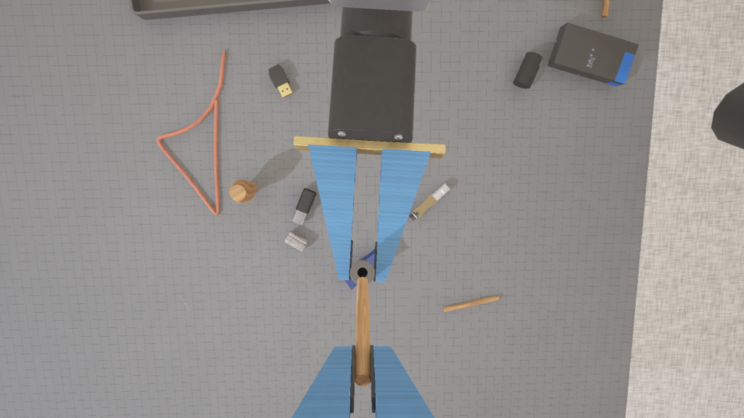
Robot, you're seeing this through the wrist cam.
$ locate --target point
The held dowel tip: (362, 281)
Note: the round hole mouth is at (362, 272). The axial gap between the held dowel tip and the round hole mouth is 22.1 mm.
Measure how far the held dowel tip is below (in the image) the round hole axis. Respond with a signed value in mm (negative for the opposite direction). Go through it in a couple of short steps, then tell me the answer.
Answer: Tip at (362, 281), round hole at (362, 272)
Gap along the axis ≈ 22.1 mm
Pushed straight in, it lands at (362, 280)
Its miss has a component of 7.4 px toward the bottom of the picture
Scale that way ≈ 1.83 px/mm
Offset = 7.4 / 1.83 = 4.0 mm
Answer: 4.0
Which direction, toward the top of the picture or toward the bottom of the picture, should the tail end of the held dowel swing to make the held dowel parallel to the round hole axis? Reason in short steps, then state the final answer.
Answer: Tip at (362, 281)
50 mm back along its center line: (362, 348)
If it were straight, that would be at (362, 286)
The difference has a component of 63.8 px toward the bottom of the picture
At about 2.79 px/mm, that's 63.8 / 2.79 = 22.9 mm
Its tail end leans asin(22.9 / 50) = 27° that way, so its tip points toward the top of the picture
Answer: up
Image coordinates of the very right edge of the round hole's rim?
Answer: (367, 272)
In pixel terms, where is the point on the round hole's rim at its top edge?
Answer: (362, 267)
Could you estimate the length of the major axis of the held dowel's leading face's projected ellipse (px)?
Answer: 11
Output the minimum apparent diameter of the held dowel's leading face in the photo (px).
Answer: 10
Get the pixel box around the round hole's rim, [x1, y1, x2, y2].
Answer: [357, 267, 367, 277]
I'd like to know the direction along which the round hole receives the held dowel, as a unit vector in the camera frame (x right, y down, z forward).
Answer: [-0.01, 0.15, 0.99]
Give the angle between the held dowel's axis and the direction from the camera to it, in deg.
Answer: 29
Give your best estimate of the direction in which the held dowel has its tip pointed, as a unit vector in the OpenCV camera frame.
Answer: [-0.01, -0.32, 0.95]
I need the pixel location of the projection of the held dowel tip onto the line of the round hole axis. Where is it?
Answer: (362, 273)
